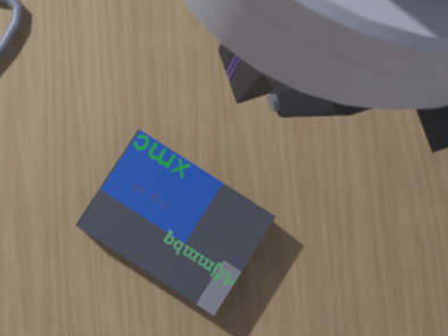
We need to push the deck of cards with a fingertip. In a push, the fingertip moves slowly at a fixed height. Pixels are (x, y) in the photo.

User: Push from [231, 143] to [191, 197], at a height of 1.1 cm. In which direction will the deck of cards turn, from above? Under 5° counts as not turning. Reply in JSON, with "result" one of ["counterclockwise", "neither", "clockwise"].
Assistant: {"result": "neither"}
